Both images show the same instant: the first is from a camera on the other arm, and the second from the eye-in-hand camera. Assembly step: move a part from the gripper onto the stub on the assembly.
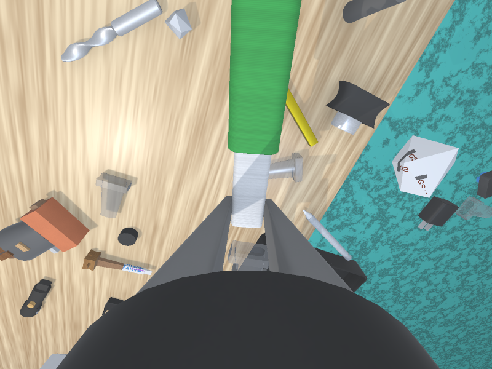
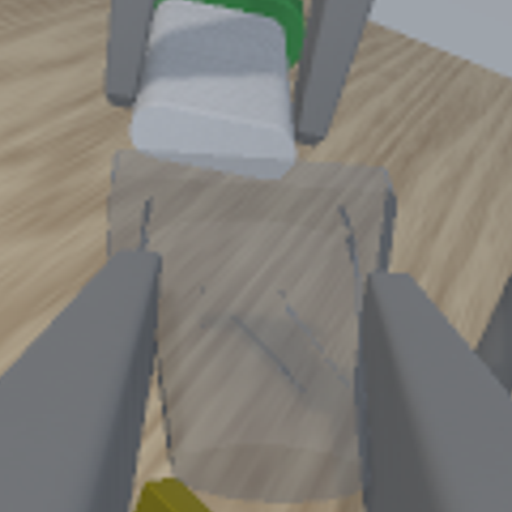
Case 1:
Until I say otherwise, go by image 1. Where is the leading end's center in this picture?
(249, 250)
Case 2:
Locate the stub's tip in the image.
(246, 224)
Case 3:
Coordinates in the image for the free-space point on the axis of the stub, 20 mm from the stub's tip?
(244, 243)
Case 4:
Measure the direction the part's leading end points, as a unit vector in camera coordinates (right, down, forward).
[0.03, -0.85, -0.53]
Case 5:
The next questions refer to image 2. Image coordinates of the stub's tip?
(213, 143)
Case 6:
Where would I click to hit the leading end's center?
(246, 222)
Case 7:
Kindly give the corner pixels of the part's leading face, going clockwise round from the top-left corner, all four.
(114, 147), (389, 165), (372, 294), (106, 278)
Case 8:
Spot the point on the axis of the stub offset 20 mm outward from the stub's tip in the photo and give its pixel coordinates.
(210, 198)
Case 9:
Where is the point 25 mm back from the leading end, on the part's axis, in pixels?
(255, 319)
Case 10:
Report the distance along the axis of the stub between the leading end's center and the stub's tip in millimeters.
26.9 mm
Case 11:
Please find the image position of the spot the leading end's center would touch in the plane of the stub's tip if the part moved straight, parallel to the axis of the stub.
(246, 146)
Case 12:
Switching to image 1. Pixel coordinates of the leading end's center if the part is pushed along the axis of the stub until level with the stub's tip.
(252, 224)
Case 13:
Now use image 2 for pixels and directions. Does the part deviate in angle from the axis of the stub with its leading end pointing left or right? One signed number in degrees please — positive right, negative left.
-2
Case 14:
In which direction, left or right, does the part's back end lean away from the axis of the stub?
Right
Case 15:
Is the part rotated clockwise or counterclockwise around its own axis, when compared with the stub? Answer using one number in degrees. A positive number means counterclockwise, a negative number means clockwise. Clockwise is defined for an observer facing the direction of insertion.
7
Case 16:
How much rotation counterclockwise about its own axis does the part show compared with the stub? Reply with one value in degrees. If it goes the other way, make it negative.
7
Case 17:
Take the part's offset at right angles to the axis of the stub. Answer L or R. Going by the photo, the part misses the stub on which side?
R
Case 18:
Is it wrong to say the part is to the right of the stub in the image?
No
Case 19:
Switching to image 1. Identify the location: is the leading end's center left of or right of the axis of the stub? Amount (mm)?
4.4 mm right
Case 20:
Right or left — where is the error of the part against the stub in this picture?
Right
